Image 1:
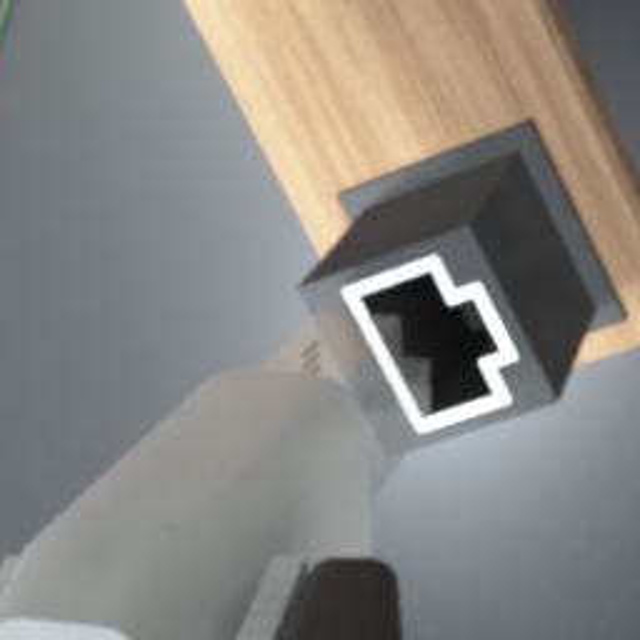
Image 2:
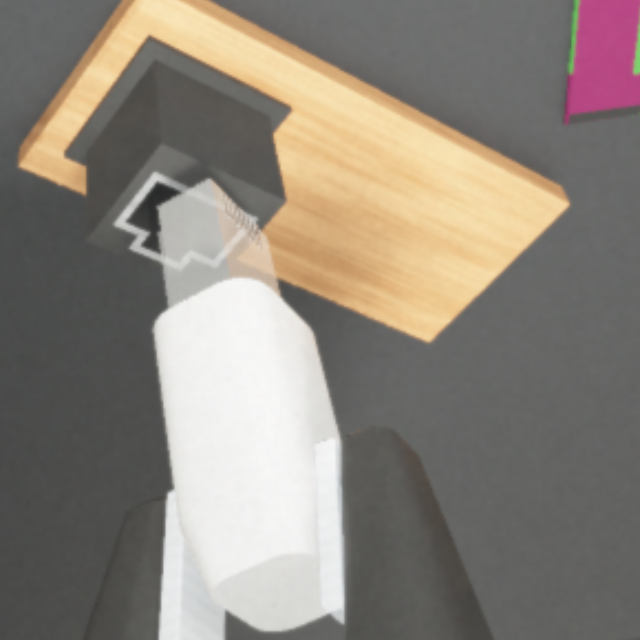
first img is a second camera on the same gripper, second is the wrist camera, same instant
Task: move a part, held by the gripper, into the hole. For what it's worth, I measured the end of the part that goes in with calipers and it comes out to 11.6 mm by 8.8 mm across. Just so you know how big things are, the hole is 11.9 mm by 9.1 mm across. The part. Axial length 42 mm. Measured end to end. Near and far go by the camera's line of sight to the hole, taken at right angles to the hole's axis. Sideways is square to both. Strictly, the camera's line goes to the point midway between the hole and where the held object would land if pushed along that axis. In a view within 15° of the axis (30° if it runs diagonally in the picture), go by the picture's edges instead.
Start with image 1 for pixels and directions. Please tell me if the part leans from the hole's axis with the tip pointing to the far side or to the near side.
Far side

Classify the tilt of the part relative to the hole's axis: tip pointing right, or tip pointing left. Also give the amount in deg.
Right, 3 deg

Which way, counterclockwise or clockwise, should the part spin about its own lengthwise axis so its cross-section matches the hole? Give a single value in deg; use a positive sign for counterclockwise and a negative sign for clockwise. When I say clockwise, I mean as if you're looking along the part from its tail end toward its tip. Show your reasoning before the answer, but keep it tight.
Across its tip, its midline runs from [308, 379] to [416, 387]
Matched to the hole, that would run from [313, 400] to [411, 365]
So it's rolled about 24° clockwise
Answer: +24

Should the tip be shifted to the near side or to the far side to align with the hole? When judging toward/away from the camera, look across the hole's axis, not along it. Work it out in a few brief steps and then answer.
Image 1: tip at [362, 383], hole at [427, 345]
Image 2: tip at [212, 219], hole at [186, 221]
Let g be the gap along the axis, d the offset away from image 1's camera, and s the offset to the right in image 1
s ≈ -2.7 mm
In image 1 it looks 5.0 mm out along the axis: 0.56 g + 0.83 d + 0.02 s = 5.0
In image 2 it looks 0.1 mm out along the axis: 0.66 g - 0.75 d - 0.04 s = 0.1
Solving: g = 3.9 mm, d = 3.5 mm
Answer: Near side
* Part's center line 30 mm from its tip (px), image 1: [182, 596]
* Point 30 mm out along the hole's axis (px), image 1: [277, 587]
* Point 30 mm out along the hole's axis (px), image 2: [207, 438]
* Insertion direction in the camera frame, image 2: [-0.10, -0.59, 0.80]
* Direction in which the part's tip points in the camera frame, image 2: [-0.16, -0.66, 0.74]
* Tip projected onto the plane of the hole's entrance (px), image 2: [210, 196]
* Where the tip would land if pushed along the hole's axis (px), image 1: [378, 358]

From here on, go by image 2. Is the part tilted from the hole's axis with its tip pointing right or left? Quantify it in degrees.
Left, 3 deg

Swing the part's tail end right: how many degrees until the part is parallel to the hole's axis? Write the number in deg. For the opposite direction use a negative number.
-3

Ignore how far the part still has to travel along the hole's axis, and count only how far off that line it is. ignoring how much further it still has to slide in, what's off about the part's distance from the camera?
it's too close

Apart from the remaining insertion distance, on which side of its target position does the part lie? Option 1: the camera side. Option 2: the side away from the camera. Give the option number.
1
